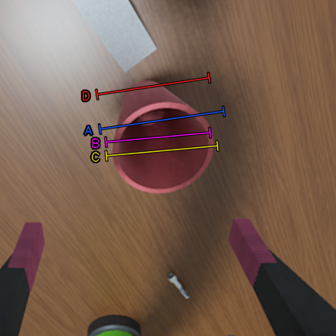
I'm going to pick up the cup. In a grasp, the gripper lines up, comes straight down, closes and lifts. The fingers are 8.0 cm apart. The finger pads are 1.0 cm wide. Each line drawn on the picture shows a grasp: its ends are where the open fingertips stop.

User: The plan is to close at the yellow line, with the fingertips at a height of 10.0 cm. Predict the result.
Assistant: It's held firmly, and lifts cleanly.
